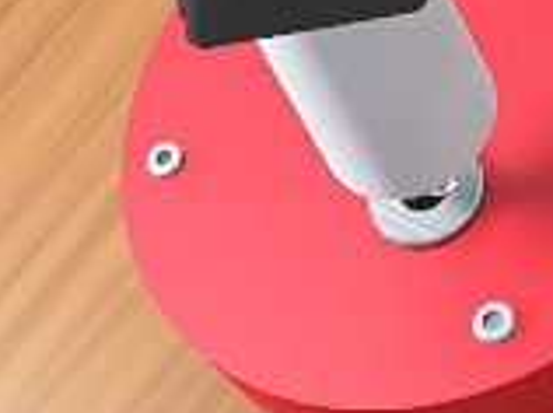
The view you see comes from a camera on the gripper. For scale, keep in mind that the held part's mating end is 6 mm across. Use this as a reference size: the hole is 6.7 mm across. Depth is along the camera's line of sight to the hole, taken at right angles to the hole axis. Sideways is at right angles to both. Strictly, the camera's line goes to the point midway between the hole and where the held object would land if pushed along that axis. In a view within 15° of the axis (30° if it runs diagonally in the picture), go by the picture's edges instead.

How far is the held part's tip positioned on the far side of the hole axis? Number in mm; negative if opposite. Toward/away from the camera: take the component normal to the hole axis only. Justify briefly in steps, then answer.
Leading end at (439, 175), hole at (423, 188)
Gap along the axis ≈ 3.6 mm
Pushed straight in, it lands at (446, 189)
Its miss has a component of 13.4 px towards the camera
Scale that way ≈ 6.66 px/mm
Offset = 13.4 / 6.66 = 2.0 mm
Answer: -2.0
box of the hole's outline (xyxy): [398, 164, 449, 212]
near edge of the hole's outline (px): (434, 207)
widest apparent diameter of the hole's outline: 54 px
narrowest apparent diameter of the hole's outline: 44 px
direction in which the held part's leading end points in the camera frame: [0.40, 0.27, 0.88]
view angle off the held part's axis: 33 deg
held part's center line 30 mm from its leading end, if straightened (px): (363, 37)
